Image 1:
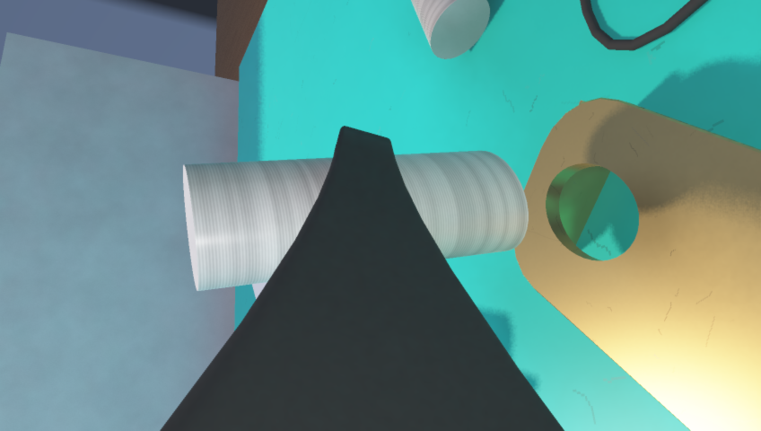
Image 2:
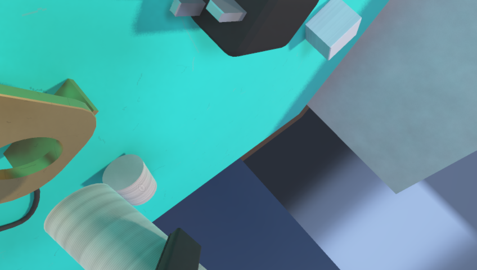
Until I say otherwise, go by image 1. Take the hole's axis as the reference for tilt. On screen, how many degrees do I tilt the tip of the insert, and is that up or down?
11°, down

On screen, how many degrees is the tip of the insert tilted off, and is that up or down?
11°, up

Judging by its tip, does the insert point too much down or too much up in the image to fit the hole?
up

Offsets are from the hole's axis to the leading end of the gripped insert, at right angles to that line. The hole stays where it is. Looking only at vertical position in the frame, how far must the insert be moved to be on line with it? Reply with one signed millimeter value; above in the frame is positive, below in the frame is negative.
+0.8 mm

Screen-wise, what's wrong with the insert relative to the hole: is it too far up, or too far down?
It's too far down on the screen.

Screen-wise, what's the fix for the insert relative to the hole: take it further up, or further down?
Take it further up on the screen.

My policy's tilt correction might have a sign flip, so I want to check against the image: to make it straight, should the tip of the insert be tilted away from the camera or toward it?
The tip should be tilted away from the camera.

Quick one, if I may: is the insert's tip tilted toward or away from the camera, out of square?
Toward

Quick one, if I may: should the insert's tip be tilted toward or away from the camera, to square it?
Away

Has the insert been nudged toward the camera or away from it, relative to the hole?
Away from it

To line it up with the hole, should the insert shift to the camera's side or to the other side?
the camera's side
